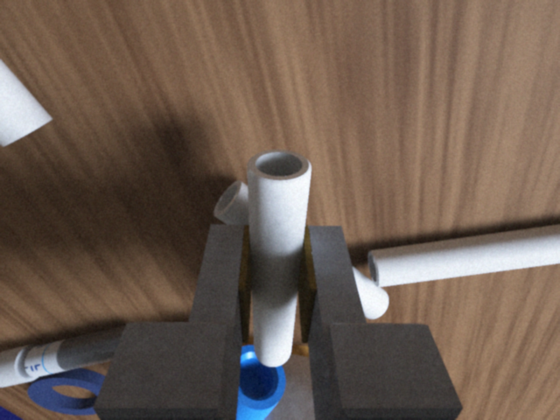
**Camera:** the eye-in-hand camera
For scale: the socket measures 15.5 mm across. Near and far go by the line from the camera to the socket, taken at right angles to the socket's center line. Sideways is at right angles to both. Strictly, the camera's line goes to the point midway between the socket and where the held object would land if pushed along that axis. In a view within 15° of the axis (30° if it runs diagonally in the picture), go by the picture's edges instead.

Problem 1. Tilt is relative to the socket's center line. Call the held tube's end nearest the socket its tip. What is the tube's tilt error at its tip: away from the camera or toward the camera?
The tip is off by 14° away from the camera.
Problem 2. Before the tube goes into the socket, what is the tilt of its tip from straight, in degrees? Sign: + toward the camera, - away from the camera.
-14°
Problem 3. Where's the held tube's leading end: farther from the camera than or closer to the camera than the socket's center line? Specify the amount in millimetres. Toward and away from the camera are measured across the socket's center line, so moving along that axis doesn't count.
4.6 mm farther
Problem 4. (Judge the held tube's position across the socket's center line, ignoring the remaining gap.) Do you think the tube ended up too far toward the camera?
No
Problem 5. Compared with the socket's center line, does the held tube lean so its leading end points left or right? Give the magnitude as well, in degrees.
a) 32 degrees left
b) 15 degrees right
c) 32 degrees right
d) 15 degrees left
b
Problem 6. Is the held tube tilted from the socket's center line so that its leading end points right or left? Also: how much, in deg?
15 degrees right
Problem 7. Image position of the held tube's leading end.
(272, 347)
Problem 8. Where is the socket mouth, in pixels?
(256, 374)
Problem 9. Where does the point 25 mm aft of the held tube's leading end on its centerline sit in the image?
(273, 310)
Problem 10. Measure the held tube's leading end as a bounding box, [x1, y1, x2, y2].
[254, 330, 291, 366]
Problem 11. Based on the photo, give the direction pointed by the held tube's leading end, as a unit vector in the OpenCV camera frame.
[-0.02, 0.78, 0.62]
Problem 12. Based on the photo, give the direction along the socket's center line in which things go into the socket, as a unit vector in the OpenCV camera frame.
[-0.36, 0.77, 0.52]
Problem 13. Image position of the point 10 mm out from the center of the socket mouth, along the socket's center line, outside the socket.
(265, 361)
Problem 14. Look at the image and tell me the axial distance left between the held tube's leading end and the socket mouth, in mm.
13.1
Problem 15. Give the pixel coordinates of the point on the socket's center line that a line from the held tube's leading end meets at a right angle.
(268, 357)
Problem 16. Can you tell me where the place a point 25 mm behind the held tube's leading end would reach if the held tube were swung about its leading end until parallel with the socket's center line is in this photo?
(298, 308)
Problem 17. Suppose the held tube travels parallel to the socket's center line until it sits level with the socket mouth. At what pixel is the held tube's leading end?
(261, 365)
